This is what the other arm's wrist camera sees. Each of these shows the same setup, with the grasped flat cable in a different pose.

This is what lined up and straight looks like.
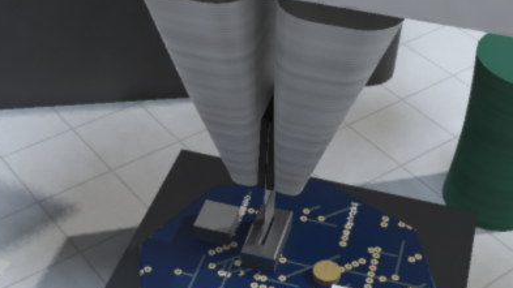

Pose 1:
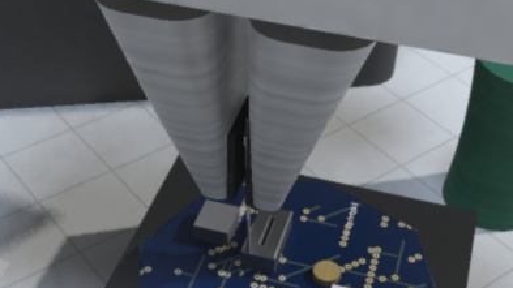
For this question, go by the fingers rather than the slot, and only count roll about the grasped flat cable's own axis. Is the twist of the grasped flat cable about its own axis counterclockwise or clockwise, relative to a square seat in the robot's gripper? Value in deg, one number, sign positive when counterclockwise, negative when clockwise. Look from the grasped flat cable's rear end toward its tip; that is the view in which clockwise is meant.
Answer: 15

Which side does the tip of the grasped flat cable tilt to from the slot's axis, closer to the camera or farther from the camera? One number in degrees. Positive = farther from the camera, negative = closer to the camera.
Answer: -2

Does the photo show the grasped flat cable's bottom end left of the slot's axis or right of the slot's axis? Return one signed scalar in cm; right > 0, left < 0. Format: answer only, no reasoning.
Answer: -0.40

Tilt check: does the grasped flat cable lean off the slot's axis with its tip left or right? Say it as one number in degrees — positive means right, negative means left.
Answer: 3

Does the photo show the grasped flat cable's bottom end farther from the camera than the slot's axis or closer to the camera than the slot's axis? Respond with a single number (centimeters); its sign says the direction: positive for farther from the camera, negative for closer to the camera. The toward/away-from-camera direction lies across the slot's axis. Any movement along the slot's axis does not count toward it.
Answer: -0.40

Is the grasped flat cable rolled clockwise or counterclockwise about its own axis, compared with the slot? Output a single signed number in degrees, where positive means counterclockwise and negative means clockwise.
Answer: 15

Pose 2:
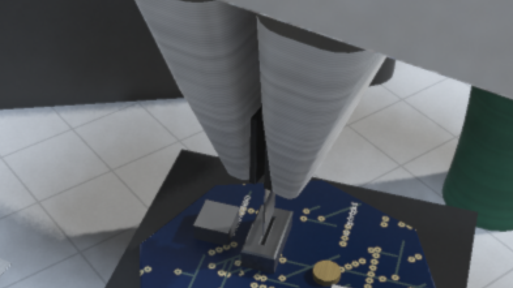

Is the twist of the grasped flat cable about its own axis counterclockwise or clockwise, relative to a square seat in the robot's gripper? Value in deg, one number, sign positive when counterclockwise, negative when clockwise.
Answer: 13

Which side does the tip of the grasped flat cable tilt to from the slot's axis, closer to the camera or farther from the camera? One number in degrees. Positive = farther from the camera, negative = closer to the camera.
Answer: 0

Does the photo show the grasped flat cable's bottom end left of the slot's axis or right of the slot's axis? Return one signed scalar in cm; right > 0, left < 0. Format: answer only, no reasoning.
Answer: 0.00

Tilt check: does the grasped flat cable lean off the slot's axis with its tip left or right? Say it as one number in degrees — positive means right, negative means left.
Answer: 0

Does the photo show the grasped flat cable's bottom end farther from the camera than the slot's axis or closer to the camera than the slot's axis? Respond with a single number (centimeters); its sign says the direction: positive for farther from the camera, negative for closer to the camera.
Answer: 0.00

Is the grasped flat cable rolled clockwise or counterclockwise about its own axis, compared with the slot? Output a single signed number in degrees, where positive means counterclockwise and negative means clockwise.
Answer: 0

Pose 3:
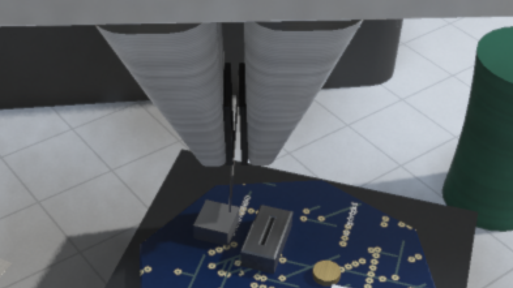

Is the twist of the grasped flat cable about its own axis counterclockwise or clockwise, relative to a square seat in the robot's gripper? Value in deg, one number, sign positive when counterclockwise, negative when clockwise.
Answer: 1

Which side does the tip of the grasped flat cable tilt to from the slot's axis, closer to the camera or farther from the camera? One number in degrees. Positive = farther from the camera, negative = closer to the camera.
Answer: -7

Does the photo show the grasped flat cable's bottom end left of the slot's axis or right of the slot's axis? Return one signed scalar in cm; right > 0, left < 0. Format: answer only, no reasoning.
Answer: -0.88

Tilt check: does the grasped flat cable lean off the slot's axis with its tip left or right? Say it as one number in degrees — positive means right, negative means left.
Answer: -2

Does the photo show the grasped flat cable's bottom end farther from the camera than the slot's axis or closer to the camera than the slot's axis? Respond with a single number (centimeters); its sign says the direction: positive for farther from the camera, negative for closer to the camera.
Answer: 0.76

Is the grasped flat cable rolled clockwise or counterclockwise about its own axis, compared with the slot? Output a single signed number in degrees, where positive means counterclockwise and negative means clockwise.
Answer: 17

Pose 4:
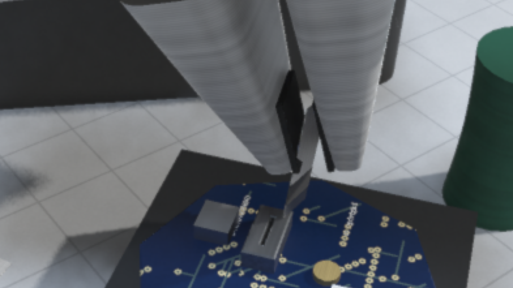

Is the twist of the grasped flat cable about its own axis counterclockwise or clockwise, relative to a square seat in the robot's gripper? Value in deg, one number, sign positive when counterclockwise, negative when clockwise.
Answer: -24

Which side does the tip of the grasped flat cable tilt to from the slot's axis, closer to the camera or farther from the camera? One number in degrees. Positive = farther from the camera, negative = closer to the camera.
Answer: 1

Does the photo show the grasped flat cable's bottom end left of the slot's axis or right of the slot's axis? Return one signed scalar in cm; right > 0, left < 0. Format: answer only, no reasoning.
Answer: 0.55

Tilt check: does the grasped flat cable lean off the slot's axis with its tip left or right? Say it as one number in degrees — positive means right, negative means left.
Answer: -5

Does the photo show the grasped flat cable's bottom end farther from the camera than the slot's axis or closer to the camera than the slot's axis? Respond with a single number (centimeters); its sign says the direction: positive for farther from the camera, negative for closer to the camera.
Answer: 0.77

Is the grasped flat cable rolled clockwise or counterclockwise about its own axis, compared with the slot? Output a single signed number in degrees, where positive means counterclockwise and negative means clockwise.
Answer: -20

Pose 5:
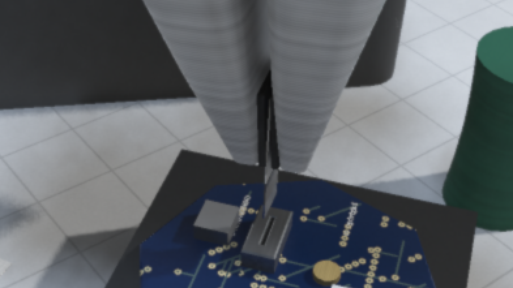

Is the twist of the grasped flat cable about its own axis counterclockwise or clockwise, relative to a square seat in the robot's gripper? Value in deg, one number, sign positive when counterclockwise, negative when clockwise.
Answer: -2

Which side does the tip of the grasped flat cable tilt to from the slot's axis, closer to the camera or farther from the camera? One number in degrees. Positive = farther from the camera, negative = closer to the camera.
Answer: 0

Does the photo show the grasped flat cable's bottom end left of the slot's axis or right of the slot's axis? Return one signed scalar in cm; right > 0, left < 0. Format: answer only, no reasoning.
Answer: 0.01

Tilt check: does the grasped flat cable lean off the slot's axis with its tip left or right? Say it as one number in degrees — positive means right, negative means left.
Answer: 0

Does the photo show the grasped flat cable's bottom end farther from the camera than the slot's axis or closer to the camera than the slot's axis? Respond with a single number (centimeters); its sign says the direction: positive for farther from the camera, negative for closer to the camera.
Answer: 0.02

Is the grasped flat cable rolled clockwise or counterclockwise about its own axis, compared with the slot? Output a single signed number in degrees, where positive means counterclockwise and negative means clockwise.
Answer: -2

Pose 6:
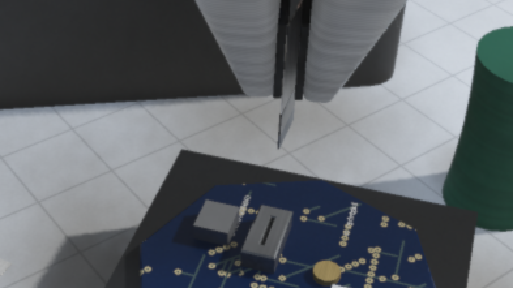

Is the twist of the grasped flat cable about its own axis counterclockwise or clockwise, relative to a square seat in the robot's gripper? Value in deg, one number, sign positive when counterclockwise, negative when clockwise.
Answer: -15

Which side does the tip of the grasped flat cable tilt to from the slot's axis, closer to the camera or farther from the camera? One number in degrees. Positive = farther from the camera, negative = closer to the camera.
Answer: 9

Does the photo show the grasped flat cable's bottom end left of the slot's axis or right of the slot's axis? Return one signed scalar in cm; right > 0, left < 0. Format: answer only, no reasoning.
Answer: 0.23

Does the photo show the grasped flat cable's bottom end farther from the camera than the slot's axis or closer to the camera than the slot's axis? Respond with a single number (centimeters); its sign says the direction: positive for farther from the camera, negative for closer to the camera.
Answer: 0.02

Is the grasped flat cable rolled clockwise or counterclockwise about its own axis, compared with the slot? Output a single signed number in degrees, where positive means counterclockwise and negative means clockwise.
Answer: -4
